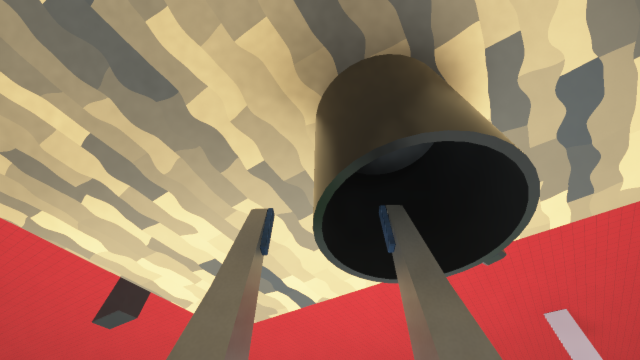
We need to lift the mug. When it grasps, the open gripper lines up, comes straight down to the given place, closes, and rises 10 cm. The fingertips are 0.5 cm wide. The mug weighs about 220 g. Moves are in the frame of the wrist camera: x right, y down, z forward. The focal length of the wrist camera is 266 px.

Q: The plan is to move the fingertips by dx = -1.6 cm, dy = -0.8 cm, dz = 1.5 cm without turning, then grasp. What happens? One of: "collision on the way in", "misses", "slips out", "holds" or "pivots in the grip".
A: holds

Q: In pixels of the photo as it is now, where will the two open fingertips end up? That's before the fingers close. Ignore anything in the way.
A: [245, 191] and [338, 189]

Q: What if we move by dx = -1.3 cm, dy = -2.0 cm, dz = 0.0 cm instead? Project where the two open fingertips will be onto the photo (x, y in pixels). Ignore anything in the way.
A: [244, 165] and [348, 161]
